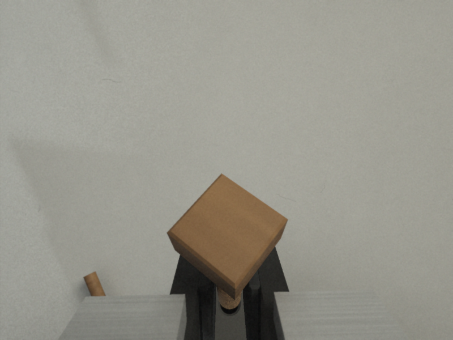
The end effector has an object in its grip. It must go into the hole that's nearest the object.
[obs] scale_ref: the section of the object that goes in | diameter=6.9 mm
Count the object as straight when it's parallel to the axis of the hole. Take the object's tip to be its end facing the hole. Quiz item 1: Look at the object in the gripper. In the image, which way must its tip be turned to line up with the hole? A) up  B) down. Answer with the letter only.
A
